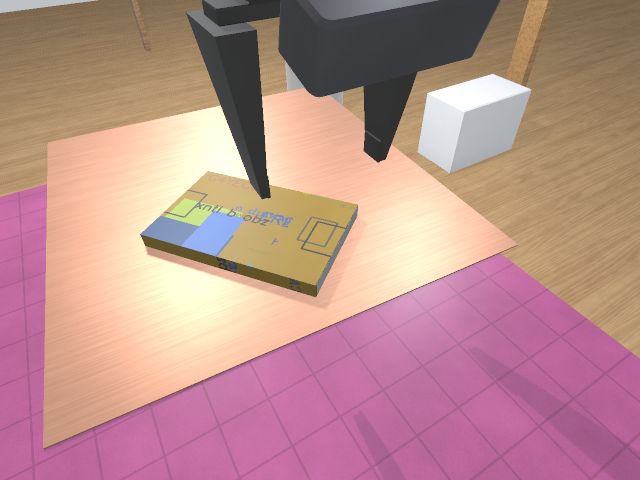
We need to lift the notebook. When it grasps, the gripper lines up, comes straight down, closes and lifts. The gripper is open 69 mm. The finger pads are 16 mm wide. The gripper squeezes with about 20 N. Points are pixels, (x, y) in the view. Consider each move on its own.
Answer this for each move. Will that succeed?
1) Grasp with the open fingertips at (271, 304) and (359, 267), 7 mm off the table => No
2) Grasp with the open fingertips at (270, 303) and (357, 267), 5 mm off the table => No
